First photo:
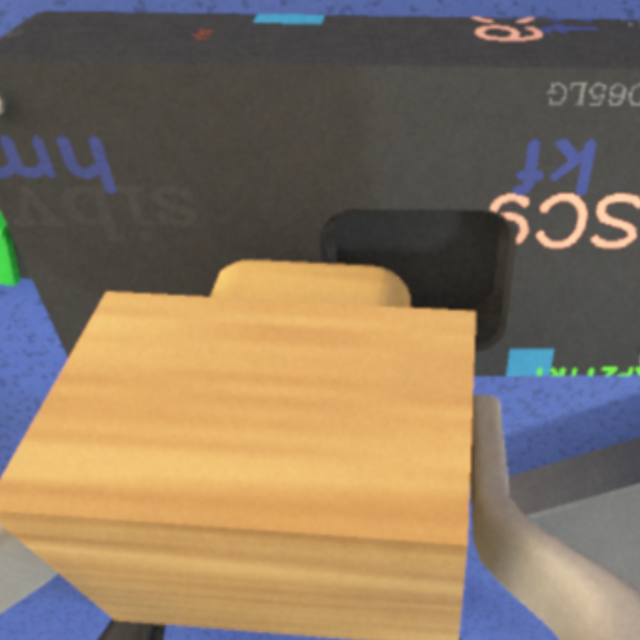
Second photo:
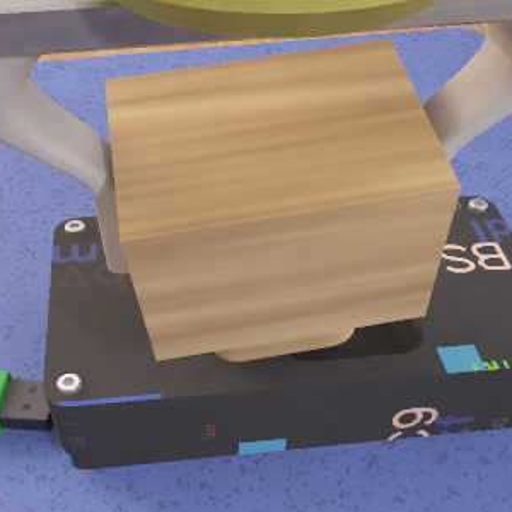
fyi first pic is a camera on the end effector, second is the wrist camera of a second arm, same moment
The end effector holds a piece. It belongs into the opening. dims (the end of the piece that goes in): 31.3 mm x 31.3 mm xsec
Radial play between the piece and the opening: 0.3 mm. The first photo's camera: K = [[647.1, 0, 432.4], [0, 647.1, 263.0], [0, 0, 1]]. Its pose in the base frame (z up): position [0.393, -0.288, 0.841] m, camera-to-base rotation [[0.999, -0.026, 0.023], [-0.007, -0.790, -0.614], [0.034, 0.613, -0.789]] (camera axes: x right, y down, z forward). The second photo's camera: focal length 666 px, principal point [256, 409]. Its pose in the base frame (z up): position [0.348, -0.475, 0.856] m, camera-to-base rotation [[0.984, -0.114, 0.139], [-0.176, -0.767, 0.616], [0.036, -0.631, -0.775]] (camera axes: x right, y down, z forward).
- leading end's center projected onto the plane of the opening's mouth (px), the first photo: [326, 300]
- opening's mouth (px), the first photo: [418, 287]
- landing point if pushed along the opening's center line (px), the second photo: [272, 319]
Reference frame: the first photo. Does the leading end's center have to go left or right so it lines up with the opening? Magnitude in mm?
16.5 mm right
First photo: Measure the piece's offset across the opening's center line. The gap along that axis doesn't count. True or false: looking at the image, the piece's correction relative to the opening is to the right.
True
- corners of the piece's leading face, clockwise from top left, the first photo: [219, 258], [404, 267], [409, 375], [256, 366]
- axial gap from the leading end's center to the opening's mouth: 5.9 mm
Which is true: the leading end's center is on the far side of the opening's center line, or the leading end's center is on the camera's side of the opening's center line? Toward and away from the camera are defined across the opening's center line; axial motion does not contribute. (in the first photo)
far side
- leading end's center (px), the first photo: [322, 322]
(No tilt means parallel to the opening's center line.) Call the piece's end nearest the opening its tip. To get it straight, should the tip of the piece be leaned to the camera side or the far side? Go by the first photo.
Lean it 8.7° to the far side.
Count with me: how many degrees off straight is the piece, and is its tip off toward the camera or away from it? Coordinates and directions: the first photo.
8.7 degrees, toward the camera.
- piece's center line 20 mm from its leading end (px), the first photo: [298, 423]
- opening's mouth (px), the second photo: [340, 305]
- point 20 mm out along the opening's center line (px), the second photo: [353, 235]
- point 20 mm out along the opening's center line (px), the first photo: [420, 369]
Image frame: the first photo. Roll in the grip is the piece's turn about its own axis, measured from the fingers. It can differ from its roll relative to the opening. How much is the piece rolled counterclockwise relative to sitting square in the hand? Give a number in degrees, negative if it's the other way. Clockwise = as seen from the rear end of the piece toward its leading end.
0.2
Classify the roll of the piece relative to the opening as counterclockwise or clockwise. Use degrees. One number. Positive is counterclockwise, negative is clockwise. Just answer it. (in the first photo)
1.4
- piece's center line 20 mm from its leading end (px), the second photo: [272, 235]
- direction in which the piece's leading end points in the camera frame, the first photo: [0.07, -0.72, 0.69]
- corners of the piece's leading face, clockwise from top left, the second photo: [199, 261], [324, 241], [355, 342], [217, 365]
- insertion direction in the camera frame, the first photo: [-0.03, -0.61, 0.79]
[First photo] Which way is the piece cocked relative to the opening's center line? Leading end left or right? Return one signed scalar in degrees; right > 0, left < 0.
5.2
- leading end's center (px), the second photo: [274, 300]
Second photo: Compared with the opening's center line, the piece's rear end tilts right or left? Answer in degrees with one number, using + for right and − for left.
-3.3
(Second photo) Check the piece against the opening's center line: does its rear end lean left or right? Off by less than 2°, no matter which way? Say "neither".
left
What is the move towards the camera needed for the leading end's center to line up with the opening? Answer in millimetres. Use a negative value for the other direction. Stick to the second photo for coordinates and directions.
-7.5
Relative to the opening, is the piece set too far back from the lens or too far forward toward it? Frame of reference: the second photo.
Too far forward toward the lens, 7.5 mm.
